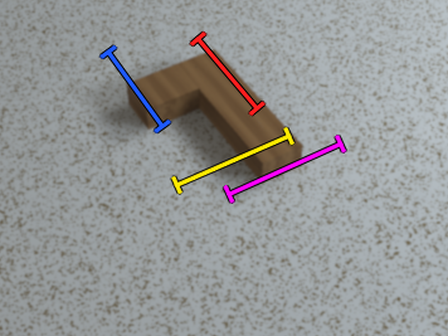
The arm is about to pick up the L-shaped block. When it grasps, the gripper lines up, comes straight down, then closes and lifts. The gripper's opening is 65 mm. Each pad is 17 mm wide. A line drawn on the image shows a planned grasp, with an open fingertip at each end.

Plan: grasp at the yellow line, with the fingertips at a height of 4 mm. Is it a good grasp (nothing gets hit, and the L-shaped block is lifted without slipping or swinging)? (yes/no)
yes
